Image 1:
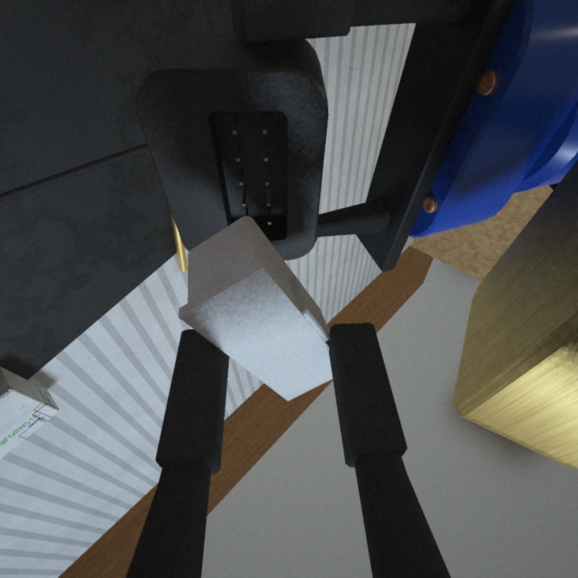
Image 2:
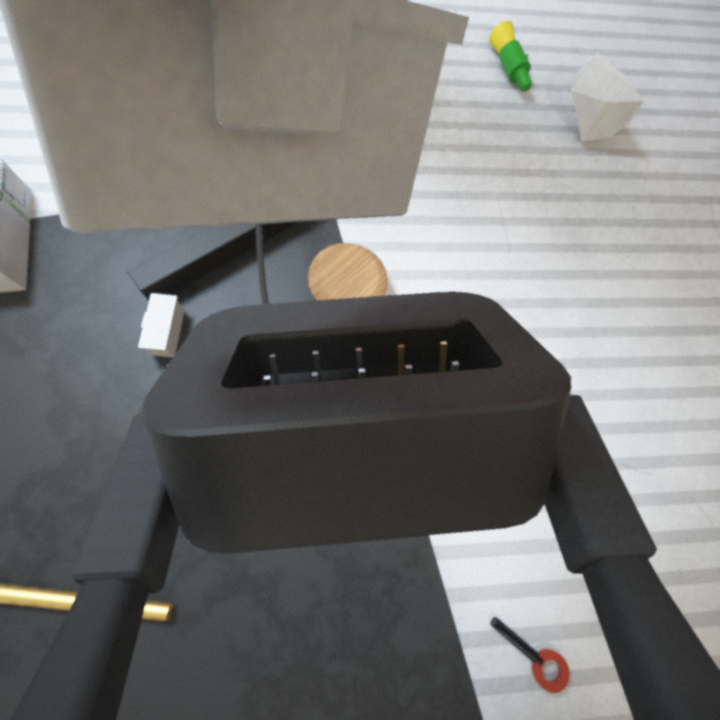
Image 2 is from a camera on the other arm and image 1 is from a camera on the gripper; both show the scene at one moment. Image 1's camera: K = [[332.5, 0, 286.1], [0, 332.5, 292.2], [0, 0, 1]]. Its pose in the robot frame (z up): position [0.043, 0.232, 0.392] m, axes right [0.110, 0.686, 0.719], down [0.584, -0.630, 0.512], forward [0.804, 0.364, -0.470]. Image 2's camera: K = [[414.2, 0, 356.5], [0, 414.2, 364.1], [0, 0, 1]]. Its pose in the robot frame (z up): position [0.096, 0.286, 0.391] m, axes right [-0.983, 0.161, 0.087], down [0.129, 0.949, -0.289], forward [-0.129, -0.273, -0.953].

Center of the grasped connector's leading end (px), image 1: [262, 285]
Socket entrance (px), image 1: [254, 187]
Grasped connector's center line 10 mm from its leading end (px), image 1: [270, 318]
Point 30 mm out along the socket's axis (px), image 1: [247, 295]
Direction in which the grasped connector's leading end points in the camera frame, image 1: [-0.21, -0.66, 0.72]
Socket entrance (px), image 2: [359, 349]
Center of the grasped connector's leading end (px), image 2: [247, 196]
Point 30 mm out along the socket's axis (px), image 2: [344, 72]
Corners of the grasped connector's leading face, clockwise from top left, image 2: [53, 173], [348, 174], [411, 216], [64, 235]
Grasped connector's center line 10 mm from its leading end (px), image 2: [246, 82]
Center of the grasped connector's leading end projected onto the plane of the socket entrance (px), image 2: [274, 361]
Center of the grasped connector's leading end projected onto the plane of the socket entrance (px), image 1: [264, 224]
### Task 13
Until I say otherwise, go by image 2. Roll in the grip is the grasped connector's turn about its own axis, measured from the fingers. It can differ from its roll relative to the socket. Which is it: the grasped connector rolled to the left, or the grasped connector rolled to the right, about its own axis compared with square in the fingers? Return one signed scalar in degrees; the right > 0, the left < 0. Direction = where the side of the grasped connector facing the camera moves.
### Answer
29
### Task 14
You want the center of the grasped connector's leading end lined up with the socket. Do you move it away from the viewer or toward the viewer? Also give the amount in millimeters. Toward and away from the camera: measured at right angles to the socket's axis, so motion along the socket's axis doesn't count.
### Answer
0.9 mm away
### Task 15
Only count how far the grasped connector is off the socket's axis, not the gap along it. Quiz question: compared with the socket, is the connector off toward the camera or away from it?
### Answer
Toward it
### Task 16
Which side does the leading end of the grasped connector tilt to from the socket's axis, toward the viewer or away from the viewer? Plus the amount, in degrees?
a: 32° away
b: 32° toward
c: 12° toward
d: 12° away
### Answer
d
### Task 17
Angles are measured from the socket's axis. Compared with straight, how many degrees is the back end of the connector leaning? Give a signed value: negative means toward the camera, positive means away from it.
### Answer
-12°
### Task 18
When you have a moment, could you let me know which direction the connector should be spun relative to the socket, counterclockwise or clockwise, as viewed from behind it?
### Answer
Clockwise
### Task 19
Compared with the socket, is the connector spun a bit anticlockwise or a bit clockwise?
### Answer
anticlockwise
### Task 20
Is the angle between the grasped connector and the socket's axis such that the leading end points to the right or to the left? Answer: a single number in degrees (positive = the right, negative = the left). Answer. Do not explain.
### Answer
-11
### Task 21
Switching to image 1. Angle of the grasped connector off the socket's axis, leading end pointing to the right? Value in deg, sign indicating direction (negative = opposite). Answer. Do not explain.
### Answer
-10
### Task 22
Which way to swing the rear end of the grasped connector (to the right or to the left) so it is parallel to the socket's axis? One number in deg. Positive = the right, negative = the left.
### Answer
-10
